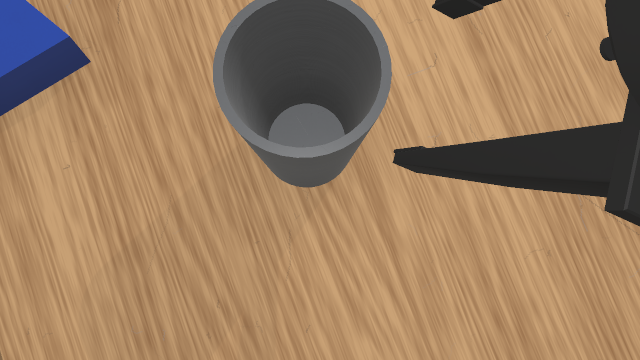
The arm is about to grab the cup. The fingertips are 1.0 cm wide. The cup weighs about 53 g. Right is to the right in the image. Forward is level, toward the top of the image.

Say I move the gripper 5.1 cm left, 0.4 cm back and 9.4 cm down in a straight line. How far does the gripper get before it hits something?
About 5.5 cm
